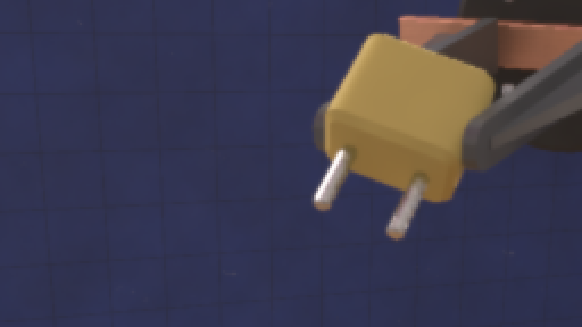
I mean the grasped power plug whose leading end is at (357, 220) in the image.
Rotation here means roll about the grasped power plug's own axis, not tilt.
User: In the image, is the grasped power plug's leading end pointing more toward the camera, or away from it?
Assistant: Toward

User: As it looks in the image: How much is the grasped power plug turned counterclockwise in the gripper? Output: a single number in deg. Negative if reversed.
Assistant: -22

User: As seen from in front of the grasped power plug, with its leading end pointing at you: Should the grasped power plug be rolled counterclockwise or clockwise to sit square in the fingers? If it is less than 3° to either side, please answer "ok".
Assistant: Counterclockwise

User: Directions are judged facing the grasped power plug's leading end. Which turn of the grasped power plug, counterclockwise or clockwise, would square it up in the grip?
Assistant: Counterclockwise
